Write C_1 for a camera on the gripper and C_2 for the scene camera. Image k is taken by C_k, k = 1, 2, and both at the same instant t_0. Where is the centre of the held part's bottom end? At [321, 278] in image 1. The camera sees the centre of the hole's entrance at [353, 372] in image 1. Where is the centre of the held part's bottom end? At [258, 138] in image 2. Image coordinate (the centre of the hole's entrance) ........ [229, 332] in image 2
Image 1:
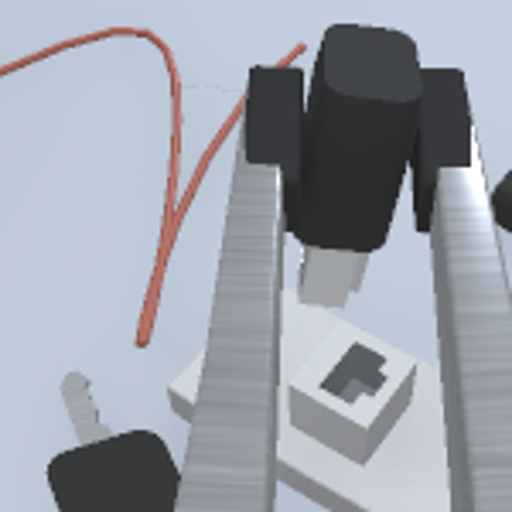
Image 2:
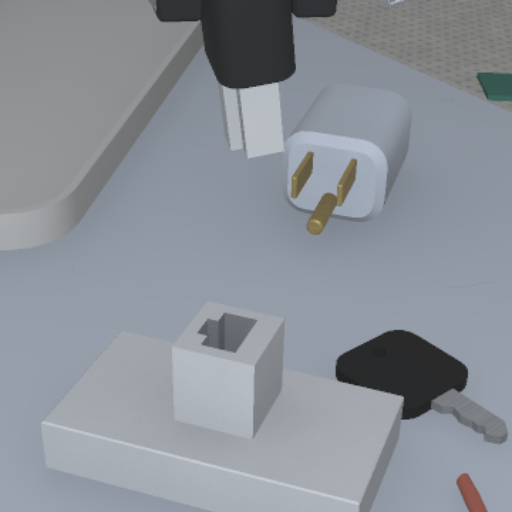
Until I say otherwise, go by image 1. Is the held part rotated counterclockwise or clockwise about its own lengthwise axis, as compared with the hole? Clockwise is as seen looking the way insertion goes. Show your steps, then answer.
Across its lower end, its midline runs from [291, 274] to [350, 281]
Matched to the hole, that would run from [297, 263] to [346, 292]
So it's rolled about 34° counterclockwise
So: counterclockwise

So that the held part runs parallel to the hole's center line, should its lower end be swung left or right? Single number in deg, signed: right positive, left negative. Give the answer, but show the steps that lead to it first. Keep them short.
Lower end at [321, 278]
30 mm back along its center line: [356, 129]
If it were straight, that would be at [322, 147]
The difference has a component of 32.6 px right
At about 7.78 px/mm, that's 32.6 / 7.78 = 4.2 mm
Its tail end leans asin(4.2 / 30) = 8° that way, so its lower end points left
So: 8

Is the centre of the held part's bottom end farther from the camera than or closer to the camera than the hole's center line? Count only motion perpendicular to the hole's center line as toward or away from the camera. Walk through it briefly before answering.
Image 1: lower end at [321, 278], hole at [353, 372]
Image 2: lower end at [258, 138], hole at [229, 332]
Let g be the gap along the axis, d the offset away from image 1's camera, and s the offset to the right in image 1
s ≈ -5.7 mm
In image 1 it looks 14.2 mm out along the axis: 0.48 g + 0.88 d + 0.03 s = 14.2
In image 2 it looks 34.5 mm out along the axis: 0.82 g - 0.56 d - 0.1 s = 34.5
Solving: g = 38.3 mm, d = -4.5 mm
So: closer

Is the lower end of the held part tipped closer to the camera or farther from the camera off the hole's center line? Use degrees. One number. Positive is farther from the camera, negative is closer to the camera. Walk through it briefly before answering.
Lower end at [321, 278]
30 mm back along its center line: [356, 129]
If it were straight, that would be at [322, 147]
The difference has a component of 21.6 px farther from the camera
At about 5.62 px/mm, that's 21.6 / 5.62 = 3.8 mm
Its tail end leans asin(3.8 / 30) = 7° that way, so its lower end points closer to the camera
So: -7
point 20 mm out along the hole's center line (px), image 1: [356, 316]
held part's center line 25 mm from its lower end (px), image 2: [244, 6]
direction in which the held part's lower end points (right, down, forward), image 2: [0.04, 0.72, 0.69]
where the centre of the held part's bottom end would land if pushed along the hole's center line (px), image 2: [254, 316]
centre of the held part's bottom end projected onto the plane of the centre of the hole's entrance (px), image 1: [320, 392]

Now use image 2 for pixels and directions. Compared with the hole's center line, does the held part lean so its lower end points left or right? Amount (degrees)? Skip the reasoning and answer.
right, 6°

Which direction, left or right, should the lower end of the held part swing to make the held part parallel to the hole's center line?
left
